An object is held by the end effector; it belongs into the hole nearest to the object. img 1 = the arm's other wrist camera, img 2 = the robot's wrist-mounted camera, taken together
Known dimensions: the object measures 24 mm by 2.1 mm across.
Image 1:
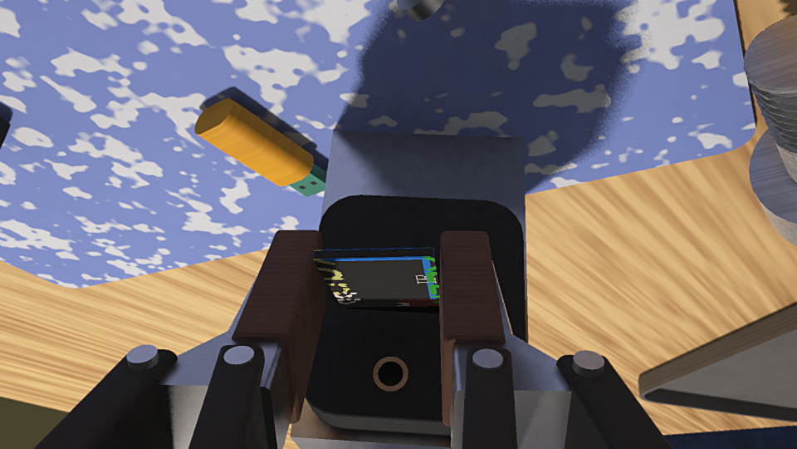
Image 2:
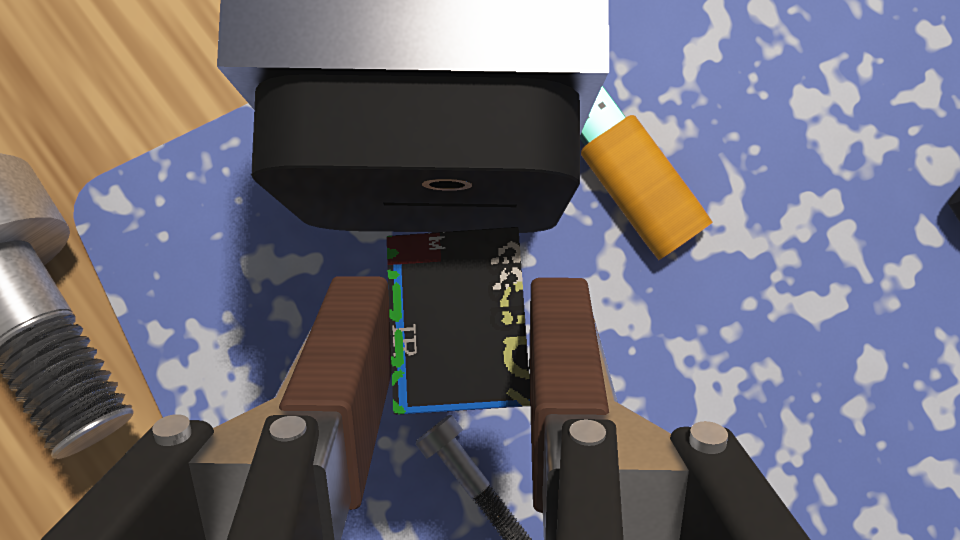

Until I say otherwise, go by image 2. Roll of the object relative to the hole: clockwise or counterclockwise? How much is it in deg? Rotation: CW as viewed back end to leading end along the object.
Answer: 3° counterclockwise
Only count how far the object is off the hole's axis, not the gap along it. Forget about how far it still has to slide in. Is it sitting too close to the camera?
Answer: Yes
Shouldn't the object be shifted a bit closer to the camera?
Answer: No
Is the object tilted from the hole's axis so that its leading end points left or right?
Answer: left
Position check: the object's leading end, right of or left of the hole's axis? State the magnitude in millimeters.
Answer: 0.6 mm right
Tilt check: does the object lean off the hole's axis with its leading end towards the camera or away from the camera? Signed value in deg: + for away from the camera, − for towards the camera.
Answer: +5
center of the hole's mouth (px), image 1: [395, 306]
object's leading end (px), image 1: [392, 302]
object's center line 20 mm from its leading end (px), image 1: [381, 274]
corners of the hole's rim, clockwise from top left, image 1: [346, 298], [445, 304], [445, 314], [345, 308]
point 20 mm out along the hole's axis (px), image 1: [392, 272]
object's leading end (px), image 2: [452, 232]
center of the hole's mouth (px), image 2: [450, 204]
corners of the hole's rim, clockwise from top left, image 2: [382, 202], [517, 204], [516, 207], [384, 205]
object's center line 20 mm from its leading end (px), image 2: [458, 341]
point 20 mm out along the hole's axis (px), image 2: [448, 313]
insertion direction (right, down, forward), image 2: [0.01, -0.99, 0.12]
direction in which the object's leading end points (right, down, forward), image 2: [-0.06, -0.98, 0.20]
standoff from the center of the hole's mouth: 5.3 mm
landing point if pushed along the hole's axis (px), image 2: [453, 203]
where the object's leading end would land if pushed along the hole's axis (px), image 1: [392, 310]
